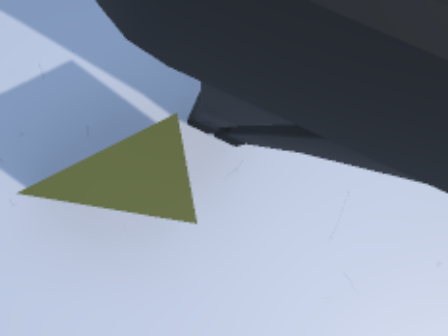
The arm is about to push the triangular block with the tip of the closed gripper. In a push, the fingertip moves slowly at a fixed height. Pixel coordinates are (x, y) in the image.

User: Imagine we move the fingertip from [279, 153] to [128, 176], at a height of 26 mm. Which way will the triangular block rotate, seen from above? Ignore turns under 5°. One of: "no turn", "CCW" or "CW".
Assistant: no turn

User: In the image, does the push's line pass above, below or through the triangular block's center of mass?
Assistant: Through it

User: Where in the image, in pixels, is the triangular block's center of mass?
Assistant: [127, 177]

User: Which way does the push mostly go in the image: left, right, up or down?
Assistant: left
